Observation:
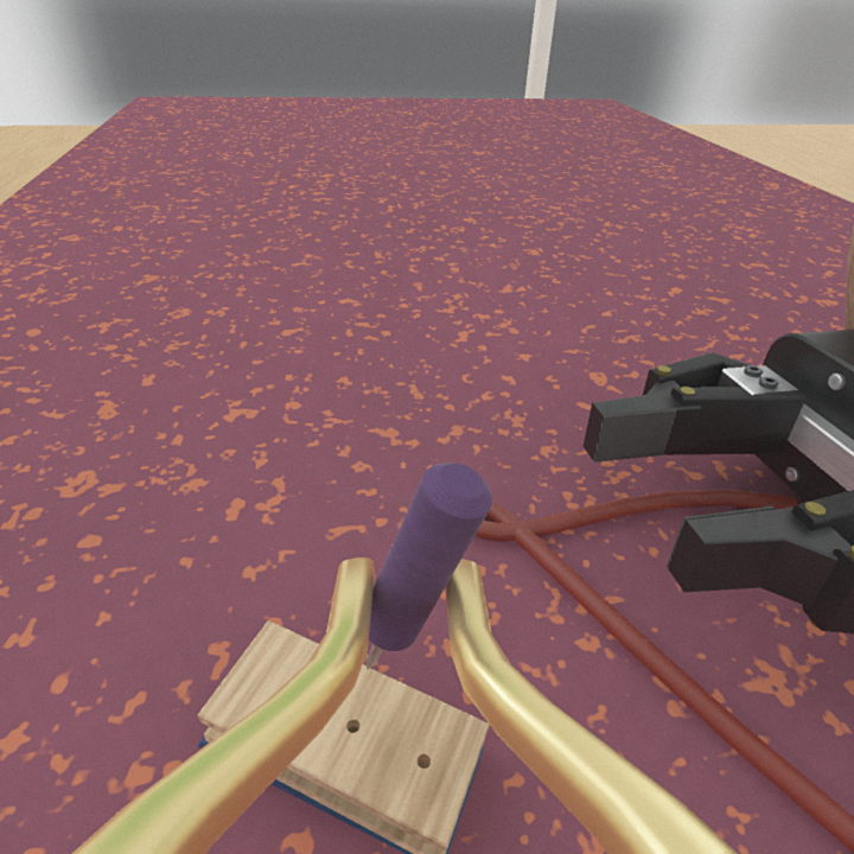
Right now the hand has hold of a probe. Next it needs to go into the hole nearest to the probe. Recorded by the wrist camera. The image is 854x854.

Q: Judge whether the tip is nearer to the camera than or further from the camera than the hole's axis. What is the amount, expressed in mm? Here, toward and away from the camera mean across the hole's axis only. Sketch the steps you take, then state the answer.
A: Tip at (367, 668), hole at (353, 726)
Gap along the axis ≈ 26.8 mm
Pushed straight in, it lands at (363, 729)
Its miss has a component of 3.8 px nearer to the camera
Scale that way ≈ 4.55 px/mm
Offset = 3.8 / 4.55 = 0.8 mm
Final answer: 0.8 mm nearer
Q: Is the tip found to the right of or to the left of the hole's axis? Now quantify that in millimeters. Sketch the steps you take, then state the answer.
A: Tip at (367, 668), hole at (353, 726)
Gap along the axis ≈ 26.8 mm
Pushed straight in, it lands at (363, 729)
Its miss has a component of 10.5 px to the right
Scale that way ≈ 4.47 px/mm
Offset = 10.5 / 4.47 = 2.3 mm
Final answer: 2.3 mm right
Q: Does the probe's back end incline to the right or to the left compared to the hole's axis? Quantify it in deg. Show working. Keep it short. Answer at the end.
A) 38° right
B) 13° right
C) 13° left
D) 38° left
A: Tip at (367, 668)
50 mm back along its center line: (453, 497)
If it were straight, that would be at (377, 488)
The difference has a component of 76.5 px to the right
At about 6.94 px/mm, that's 76.5 / 6.94 = 11.0 mm
Its back end leans asin(11.0 / 50) = 13° that way, so its tip points to the left
Final answer: B
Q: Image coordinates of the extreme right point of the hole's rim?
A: (360, 726)
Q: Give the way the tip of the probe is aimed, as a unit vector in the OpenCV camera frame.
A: [-0.31, 0.74, 0.60]
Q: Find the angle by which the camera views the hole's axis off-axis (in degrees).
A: 24
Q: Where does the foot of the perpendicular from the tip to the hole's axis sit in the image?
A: (355, 664)
